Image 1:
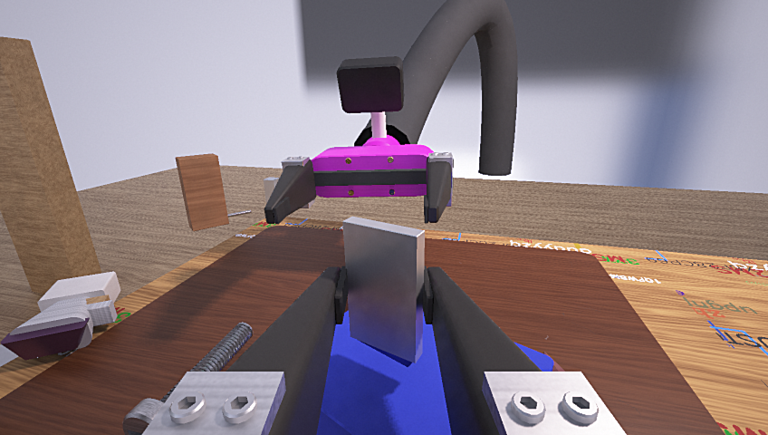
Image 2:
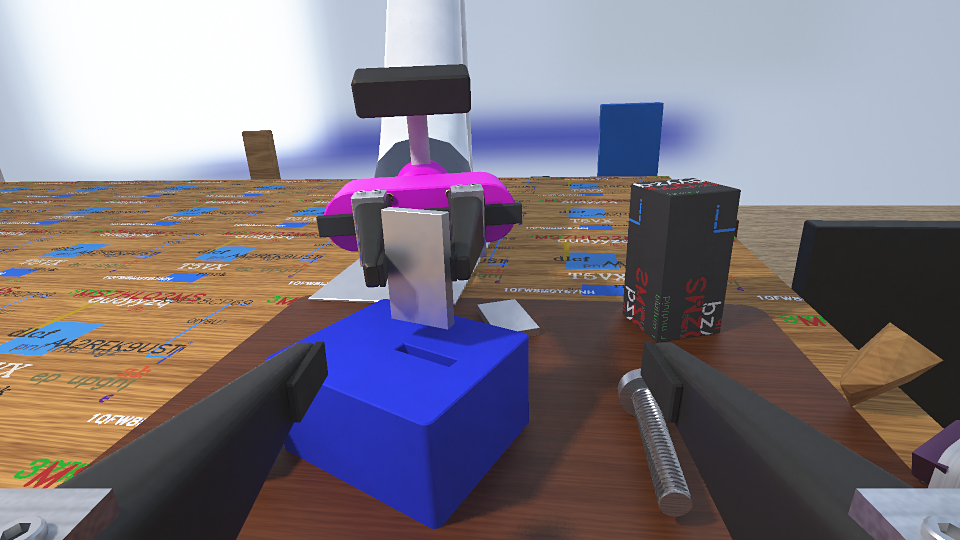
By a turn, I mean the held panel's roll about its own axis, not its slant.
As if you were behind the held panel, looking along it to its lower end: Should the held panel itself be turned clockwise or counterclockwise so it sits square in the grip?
Counterclockwise
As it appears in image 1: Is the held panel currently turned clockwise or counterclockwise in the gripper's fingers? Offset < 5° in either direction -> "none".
Clockwise
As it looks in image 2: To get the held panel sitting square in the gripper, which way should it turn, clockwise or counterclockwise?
Counterclockwise
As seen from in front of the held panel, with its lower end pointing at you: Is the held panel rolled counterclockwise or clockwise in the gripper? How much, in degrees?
31° counterclockwise
